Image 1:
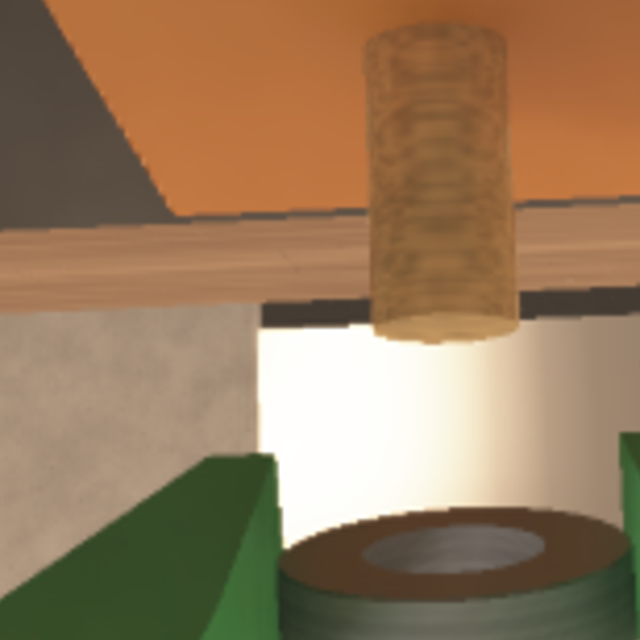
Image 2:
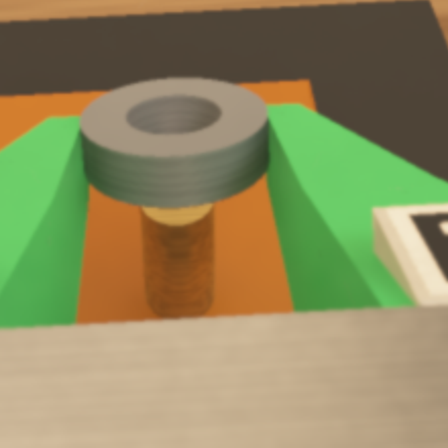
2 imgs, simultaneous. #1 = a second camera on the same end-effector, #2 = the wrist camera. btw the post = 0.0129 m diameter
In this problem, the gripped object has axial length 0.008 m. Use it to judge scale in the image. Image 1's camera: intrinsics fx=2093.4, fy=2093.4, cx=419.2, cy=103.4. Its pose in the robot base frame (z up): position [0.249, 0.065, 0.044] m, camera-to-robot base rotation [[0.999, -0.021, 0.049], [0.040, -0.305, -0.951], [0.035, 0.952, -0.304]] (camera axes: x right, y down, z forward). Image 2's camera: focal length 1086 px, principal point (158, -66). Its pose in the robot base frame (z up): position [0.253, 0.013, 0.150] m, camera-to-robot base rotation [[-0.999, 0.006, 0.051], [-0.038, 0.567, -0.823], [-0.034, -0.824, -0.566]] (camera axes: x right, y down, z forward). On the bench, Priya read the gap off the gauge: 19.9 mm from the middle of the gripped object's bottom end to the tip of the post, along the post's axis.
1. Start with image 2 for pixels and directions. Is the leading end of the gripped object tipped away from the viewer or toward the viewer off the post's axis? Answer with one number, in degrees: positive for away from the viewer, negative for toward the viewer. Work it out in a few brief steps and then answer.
If it were straight, the gripped object would be seen about 44° from end-on
It's seen about 64° from end-on
Its tail end leans 64 - 44 = 20° away from the viewer, so its leading end points toward the viewer
So: -20

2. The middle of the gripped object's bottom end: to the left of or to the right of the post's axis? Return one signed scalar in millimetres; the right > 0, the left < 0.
0.2

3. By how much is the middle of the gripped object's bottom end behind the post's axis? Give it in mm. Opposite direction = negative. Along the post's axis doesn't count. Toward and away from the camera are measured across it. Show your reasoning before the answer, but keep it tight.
Image 2: leading end at (176, 163), post at (176, 195)
Image 1: leading end at (453, 548), post at (445, 329)
Let g be the gap along the axis, d the offset away from image 2's camera, and s the offset to the right in image 2
s ≈ 0.2 mm
In image 2 it looks 4.8 mm out along the axis: 0.67 g + 0.74 d = 4.8
In image 1 it looks 17.2 mm out along the axis: 0.98 g + 0.2 d = 17.2
Solving: g = 19.9 mm, d = -11.5 mm
So: -11.5
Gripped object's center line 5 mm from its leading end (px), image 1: (457, 611)
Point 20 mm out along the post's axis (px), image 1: (455, 563)
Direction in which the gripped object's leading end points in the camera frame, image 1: [-0.06, -1.00, -0.04]
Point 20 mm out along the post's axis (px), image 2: (173, 110)
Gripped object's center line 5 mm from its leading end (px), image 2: (174, 133)
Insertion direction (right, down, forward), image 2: [0.03, 0.82, 0.57]
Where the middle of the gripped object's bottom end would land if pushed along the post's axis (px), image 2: (179, 249)
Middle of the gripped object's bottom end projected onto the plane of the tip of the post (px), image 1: (444, 301)
